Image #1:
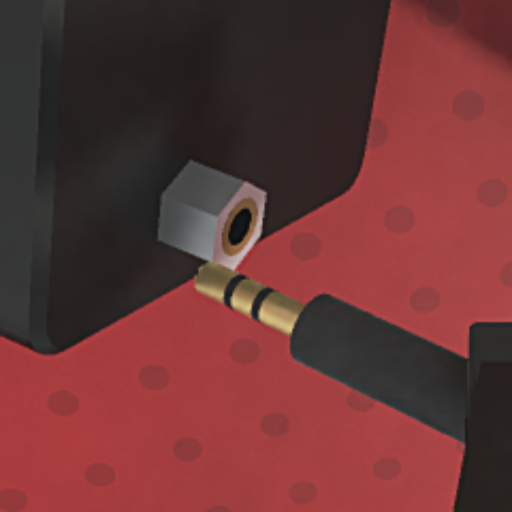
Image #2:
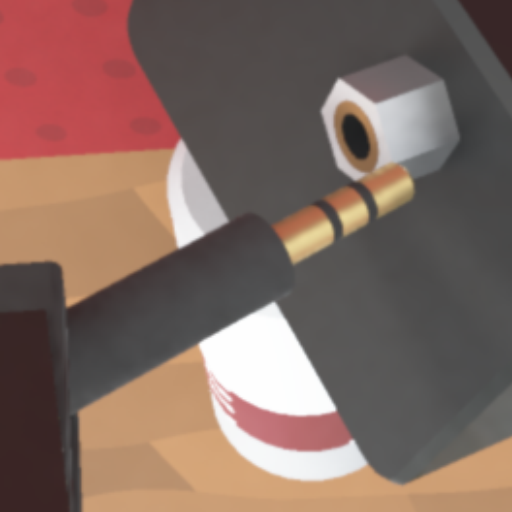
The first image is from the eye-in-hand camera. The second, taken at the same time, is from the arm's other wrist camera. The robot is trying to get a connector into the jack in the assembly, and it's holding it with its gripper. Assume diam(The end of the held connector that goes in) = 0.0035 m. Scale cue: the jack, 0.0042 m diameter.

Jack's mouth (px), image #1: (239, 226)
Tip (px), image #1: (203, 275)
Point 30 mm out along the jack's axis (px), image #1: (497, 330)
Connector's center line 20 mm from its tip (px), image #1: (363, 351)
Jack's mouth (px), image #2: (356, 136)
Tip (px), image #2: (403, 179)
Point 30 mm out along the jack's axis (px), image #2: (37, 253)
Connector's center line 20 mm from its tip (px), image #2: (204, 287)
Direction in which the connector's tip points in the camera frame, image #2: [0.85, -0.43, 0.31]
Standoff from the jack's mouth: 0.3 mm
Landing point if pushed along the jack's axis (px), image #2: (406, 177)
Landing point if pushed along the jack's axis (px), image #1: (200, 274)
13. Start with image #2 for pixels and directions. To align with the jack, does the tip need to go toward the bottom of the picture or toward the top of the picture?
Up
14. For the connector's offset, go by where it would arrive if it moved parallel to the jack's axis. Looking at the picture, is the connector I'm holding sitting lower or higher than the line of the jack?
lower
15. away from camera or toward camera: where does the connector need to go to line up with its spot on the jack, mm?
away from camera, 5.3 mm
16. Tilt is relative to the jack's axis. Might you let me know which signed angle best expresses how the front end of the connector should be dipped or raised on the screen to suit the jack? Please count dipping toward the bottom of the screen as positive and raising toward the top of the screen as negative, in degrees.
+7°
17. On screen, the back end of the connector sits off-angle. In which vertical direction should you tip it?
Up
